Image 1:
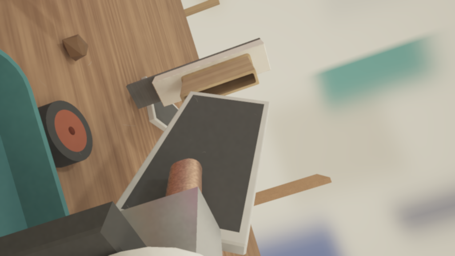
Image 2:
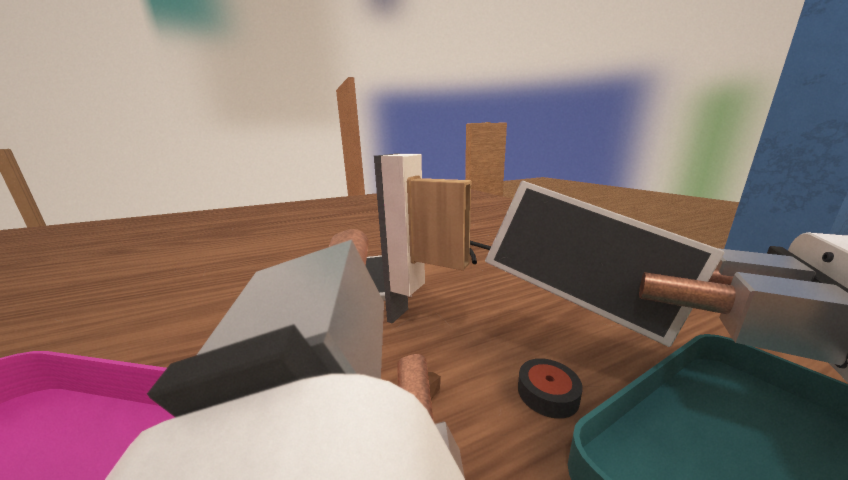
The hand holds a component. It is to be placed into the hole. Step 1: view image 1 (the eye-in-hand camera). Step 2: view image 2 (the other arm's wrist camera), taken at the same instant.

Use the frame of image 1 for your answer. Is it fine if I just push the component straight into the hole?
No. Tilt the component's tail end 16.9° right and 4.8° to the near side, pivoting on its leading end. Twist it 20.9° counterclockwise, as seen from its tail end. Shift the component 0.006 m left. Then push it straight in.
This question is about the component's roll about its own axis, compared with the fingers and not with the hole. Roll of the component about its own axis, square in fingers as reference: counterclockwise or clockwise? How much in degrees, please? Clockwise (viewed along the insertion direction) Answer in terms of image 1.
clockwise, 21.1°
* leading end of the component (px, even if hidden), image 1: [229, 100]
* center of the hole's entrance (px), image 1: [219, 89]
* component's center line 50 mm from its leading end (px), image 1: [211, 144]
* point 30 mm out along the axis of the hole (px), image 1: [221, 105]
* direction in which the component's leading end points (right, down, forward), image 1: [0.20, -0.58, 0.79]
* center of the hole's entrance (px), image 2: [467, 226]
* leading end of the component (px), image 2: [503, 222]
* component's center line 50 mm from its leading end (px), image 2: [581, 253]
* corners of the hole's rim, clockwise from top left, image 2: [465, 185], [470, 183], [468, 263], [464, 267]
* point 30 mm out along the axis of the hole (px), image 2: [510, 231]
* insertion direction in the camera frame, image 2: [-0.87, -0.14, 0.48]
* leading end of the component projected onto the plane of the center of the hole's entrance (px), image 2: [467, 218]
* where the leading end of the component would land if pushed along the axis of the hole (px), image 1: [226, 88]
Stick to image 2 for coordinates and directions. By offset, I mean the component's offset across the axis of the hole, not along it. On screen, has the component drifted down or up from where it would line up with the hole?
Up
